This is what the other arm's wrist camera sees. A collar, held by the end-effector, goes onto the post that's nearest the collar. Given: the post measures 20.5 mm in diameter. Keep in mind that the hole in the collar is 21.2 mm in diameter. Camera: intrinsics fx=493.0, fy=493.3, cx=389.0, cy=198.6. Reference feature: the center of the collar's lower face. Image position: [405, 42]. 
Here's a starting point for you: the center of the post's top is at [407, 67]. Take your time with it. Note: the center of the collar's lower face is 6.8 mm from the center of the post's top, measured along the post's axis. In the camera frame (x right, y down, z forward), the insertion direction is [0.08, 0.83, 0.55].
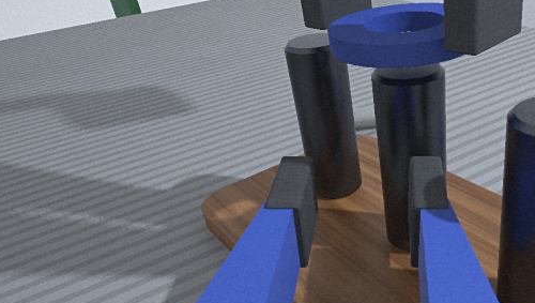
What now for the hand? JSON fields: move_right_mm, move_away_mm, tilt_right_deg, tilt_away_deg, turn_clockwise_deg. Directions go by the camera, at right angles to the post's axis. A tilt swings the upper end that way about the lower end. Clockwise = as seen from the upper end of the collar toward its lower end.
{"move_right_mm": 0.1, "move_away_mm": -0.1, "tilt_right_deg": 1, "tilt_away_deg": 0, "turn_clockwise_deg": 0}

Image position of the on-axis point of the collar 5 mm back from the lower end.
[404, 23]

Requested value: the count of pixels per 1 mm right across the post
3.7

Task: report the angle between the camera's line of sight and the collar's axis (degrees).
74

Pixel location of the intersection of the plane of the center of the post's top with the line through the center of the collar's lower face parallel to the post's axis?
[407, 67]

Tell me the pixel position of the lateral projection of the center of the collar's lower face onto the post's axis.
[406, 42]
